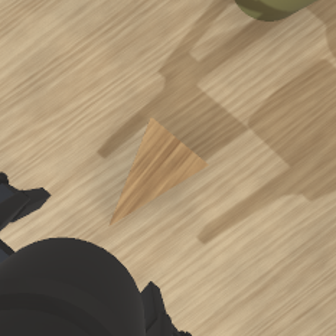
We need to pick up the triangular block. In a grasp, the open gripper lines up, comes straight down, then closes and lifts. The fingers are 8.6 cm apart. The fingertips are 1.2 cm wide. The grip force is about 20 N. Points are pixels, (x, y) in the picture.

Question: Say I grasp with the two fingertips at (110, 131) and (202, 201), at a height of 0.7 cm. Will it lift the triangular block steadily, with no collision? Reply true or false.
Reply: true
